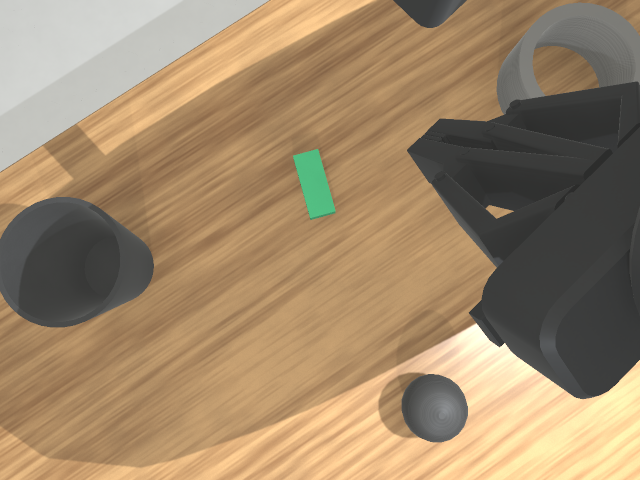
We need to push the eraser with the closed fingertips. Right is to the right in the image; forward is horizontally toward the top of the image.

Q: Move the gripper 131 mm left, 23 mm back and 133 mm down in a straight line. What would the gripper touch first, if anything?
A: Nothing
